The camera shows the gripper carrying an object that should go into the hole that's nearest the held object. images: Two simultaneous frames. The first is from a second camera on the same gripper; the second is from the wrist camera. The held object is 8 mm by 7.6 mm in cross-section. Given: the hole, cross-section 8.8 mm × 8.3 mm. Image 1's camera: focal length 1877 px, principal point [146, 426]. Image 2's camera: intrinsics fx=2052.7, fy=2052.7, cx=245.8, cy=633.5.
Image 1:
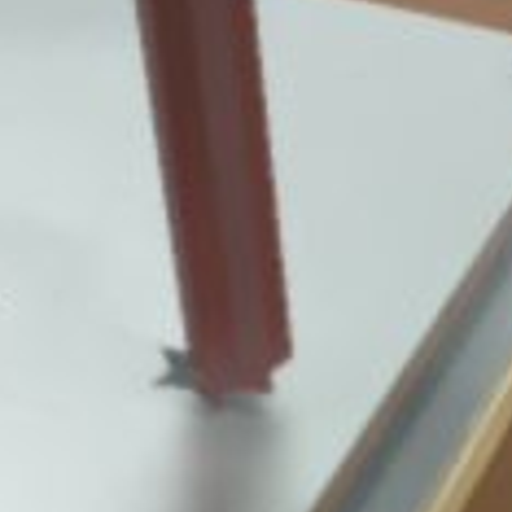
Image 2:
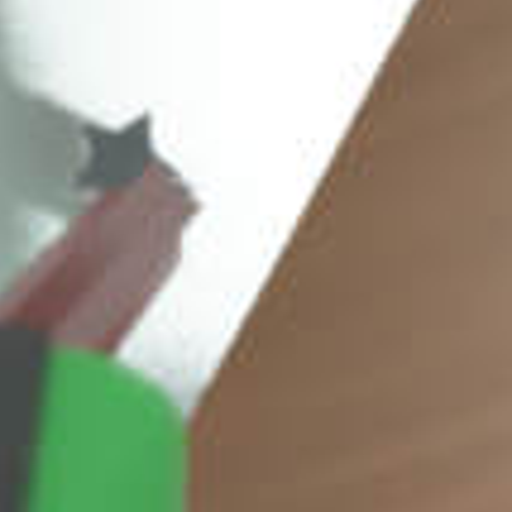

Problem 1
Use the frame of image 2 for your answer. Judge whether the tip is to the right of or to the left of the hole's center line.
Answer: right

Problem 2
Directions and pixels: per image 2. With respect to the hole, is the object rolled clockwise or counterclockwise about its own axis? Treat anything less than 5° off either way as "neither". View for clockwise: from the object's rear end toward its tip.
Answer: counterclockwise

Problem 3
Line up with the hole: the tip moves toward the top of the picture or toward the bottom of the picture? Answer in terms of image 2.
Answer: up

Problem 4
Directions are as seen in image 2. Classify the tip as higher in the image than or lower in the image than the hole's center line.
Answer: lower

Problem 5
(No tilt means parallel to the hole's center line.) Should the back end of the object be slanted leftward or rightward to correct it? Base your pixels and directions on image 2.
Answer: It should be slanted rightward.

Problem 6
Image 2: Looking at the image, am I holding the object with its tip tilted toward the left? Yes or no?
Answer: No

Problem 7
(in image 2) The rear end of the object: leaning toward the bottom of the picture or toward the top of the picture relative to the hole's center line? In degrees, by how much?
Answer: up, 1°

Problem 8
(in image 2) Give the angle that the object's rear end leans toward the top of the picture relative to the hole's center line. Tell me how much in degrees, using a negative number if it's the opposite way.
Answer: 1
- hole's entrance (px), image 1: [204, 370]
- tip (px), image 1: [241, 374]
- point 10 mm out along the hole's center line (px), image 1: [212, 259]
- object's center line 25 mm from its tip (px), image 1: [202, 71]
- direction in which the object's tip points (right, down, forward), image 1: [0.13, 0.80, 0.59]
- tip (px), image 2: [155, 212]
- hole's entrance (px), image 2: [122, 166]
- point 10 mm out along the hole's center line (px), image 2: [116, 198]
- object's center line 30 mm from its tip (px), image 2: [59, 325]
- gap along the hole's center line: 0.18 cm
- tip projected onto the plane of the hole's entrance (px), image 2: [156, 206]
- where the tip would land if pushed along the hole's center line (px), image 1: [239, 394]

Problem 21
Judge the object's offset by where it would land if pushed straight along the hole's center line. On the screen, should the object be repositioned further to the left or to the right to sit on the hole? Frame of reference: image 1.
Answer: It should be repositioned further to the left.

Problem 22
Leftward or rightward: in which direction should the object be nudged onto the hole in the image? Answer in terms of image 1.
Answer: Leftward

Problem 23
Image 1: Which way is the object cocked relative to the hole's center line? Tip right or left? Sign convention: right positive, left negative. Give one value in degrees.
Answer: 10

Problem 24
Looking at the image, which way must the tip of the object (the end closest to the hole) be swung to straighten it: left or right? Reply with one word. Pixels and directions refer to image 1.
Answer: left
